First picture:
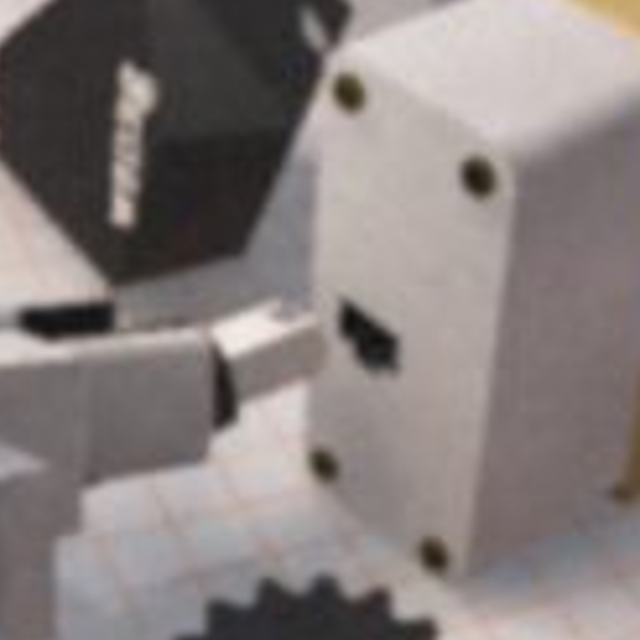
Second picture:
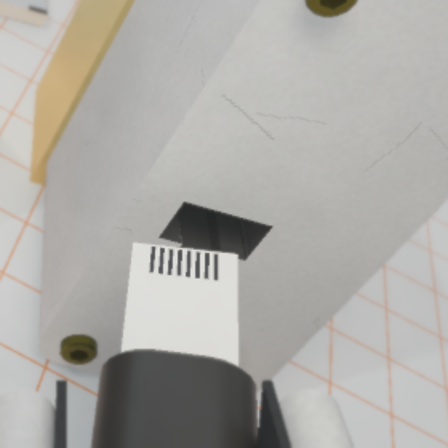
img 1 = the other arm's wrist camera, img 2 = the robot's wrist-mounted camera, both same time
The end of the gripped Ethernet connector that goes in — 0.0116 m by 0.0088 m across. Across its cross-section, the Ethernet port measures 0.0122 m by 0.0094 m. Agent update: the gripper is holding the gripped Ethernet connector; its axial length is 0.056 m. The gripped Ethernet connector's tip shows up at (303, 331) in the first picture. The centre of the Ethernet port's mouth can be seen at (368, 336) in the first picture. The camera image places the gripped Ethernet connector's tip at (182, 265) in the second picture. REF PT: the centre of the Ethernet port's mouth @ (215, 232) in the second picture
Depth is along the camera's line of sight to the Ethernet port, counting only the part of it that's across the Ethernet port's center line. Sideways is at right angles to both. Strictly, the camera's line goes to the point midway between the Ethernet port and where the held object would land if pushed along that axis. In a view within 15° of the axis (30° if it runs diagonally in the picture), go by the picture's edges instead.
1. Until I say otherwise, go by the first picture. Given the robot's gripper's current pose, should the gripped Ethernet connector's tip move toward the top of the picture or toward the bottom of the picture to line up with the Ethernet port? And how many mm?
down, 4.6 mm

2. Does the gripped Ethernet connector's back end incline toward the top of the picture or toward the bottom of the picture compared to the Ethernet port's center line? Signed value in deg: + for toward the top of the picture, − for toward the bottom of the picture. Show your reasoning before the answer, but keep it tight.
Tip at (303, 331)
10 mm back along its center line: (241, 357)
If it were straight, that would be at (246, 359)
The difference has a component of 3.8 px toward the top of the picture
At about 7.4 px/mm, that's 3.8 / 7.4 = 0.5 mm
Its back end leans asin(0.5 / 10) = 3° that way, so its tip points toward the bottom of the picture
Final answer: 3

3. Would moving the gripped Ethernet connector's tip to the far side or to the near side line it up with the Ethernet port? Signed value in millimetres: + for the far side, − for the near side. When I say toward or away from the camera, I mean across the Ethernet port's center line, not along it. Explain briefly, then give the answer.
The first picture: tip at (303, 331), Ethernet port at (368, 336)
The second picture: tip at (182, 265), Ethernet port at (215, 232)
Let g be the gap along the axis, d the offset away from the first picture's camera, and s the offset downward in the first picture
s ≈ -4.6 mm
In the first picture it looks 7.6 mm out along the axis: 0.84 g + 0.55 d + 0.01 s = 7.6
In the second picture it looks -4.3 mm across the axis (right is positive): -0.97 d + 0.25 s = -4.3
Solving: g = 7.0 mm, d = 3.2 mm
Final answer: -3.2

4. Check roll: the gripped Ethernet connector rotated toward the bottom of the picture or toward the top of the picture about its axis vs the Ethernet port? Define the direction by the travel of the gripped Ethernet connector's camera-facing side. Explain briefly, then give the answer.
Across its tip, its midline runs from (297, 302) to (310, 360)
Matched to the Ethernet port, that would run from (303, 307) to (304, 355)
So it's rolled about 22° toward the top of the picture
Final answer: up

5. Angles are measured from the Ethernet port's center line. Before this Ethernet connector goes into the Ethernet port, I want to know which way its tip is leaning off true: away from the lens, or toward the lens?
Toward the lens

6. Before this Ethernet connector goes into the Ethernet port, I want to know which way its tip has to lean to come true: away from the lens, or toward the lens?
Away from the lens
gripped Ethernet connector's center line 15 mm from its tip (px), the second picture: (176, 389)
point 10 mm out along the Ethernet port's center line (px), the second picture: (227, 302)
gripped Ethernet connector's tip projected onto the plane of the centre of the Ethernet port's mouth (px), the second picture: (177, 217)
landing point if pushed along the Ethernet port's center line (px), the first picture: (341, 312)

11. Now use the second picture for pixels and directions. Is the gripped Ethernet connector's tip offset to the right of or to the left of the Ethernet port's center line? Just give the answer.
left

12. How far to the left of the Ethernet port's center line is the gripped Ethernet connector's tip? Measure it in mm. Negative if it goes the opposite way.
4.4
